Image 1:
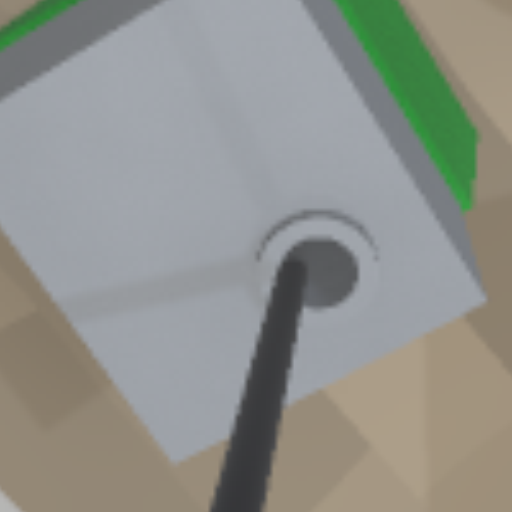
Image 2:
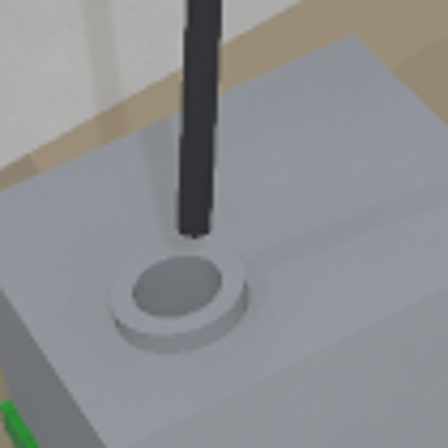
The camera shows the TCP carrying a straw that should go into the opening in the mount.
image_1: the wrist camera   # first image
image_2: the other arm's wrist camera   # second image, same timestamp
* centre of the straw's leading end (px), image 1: (292, 273)
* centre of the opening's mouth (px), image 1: (318, 273)
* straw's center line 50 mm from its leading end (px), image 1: (268, 375)
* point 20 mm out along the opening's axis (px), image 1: (322, 338)
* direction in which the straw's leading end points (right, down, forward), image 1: [0.13, -0.18, 0.98]
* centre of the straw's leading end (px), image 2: (194, 227)
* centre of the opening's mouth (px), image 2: (177, 286)
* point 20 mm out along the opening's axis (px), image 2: (145, 164)
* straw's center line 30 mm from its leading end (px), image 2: (203, 25)
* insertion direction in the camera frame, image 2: [0.13, 0.81, 0.58]
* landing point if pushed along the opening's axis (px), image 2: (203, 263)
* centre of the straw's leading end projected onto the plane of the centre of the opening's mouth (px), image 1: (292, 254)
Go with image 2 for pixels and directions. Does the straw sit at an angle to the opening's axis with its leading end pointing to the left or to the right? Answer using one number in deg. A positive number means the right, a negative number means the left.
-12.8
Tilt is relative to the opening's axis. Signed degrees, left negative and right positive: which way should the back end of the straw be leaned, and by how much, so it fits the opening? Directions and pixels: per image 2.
-12.8°
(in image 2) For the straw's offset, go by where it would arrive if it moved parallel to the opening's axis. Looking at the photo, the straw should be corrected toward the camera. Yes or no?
Yes
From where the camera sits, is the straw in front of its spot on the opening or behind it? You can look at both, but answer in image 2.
behind
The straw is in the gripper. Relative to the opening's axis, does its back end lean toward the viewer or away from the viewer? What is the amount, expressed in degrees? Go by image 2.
away, 0.4°
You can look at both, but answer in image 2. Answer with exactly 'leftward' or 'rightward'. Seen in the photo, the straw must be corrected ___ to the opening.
leftward
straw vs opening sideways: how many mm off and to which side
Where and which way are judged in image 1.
3.6 mm, left
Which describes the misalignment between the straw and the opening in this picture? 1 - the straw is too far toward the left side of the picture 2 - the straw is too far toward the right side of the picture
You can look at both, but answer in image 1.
1
